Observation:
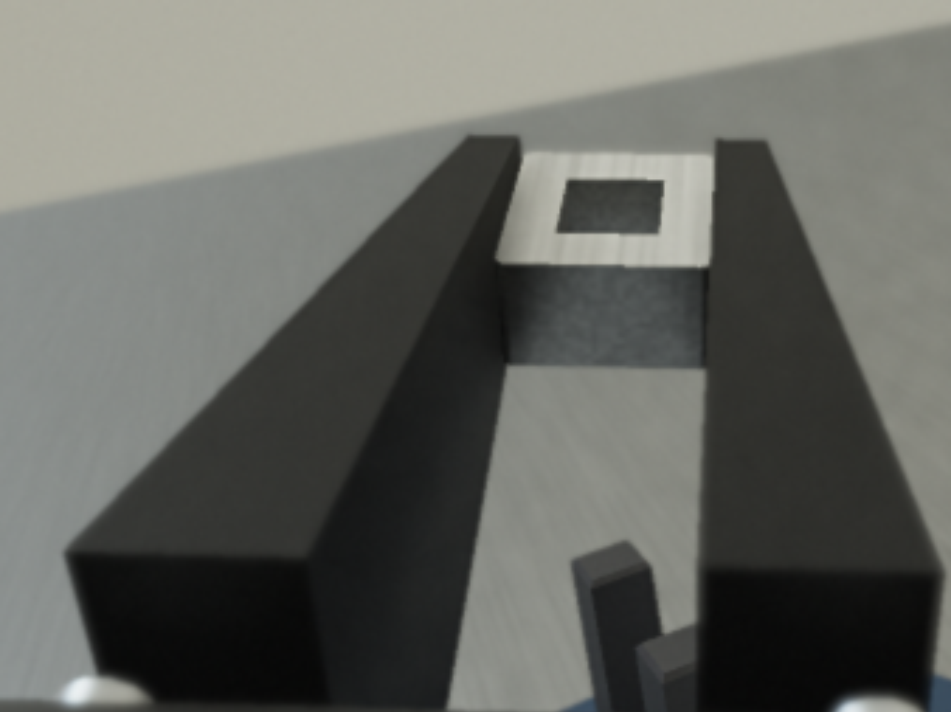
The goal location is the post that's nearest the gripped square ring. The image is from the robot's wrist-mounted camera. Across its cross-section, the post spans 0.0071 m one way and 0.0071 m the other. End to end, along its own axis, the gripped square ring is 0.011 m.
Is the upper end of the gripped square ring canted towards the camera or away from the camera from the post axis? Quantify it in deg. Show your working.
If it were straight, the gripped square ring would be seen about 73° from end-on
It's seen about 53° from end-on
Its upper end leans 73 - 53 = 20° towards the camera, so its lower end points away from the camera
So: Towards, 20 degrees
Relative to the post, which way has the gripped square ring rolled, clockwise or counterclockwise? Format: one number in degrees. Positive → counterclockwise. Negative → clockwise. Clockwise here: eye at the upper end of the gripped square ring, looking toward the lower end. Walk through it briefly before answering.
Across its lower end, its midline runs from (517, 304) to (712, 308)
Matched to the post, that would run from (521, 331) to (702, 282)
So it's rolled about 26° clockwise
So: -26
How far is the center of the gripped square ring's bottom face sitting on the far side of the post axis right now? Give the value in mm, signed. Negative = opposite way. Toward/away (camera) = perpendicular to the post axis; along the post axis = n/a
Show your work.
Lower end at (614, 306), post at (681, 646)
Gap along the axis ≈ 33.8 mm
Pushed straight on, it lands at (671, 647)
Its miss has a component of 1.0 px away from the camera
Scale that way ≈ 5.9 px/mm
Offset = 1.0 / 5.9 = 0.2 mm
So: +0.2
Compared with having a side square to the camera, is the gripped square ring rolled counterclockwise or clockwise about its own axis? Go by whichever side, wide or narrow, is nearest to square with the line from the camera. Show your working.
Across its lower end, its midline runs from (517, 304) to (712, 308)
Square to the camera, that would run from (516, 310) to (711, 302)
So it's rolled about 6° clockwise
So: Clockwise
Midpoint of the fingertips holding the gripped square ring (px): (619, 193)
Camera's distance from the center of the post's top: 13.8 cm
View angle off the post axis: 59 degrees
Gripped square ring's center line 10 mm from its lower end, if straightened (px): (597, 200)
